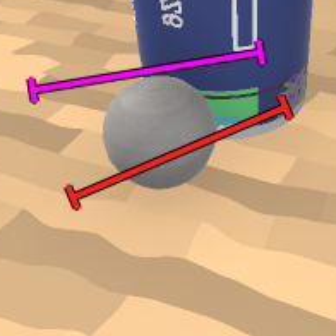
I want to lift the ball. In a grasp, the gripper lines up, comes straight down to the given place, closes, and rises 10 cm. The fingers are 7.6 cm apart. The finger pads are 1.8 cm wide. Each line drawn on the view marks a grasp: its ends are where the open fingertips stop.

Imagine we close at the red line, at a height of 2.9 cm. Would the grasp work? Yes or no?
No
